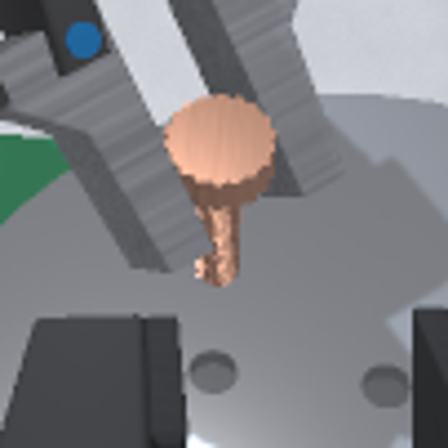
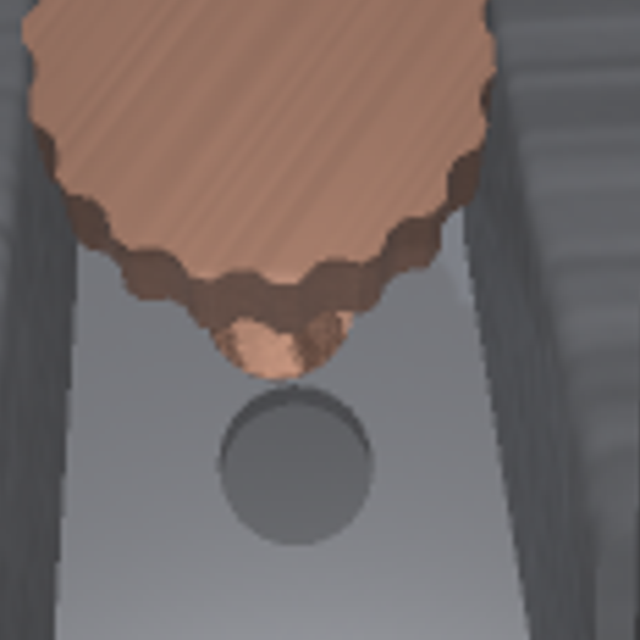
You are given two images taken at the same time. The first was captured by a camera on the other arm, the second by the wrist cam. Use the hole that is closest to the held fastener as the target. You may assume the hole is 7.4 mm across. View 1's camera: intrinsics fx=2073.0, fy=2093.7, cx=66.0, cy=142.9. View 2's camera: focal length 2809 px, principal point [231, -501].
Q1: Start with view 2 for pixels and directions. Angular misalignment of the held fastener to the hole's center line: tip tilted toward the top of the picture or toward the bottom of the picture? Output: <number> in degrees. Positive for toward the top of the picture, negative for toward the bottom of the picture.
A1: 0
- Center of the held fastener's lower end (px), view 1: [217, 269]
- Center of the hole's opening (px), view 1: [213, 372]
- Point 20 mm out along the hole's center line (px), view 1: [214, 302]
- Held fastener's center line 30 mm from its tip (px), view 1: [220, 141]
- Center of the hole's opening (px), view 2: [296, 464]
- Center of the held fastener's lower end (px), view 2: [278, 306]
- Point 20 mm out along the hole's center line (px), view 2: [293, 361]
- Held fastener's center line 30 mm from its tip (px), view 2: [260, 49]
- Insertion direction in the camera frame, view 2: [0.03, 0.51, 0.86]
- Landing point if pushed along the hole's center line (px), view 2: [285, 463]
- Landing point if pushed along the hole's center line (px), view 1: [216, 370]
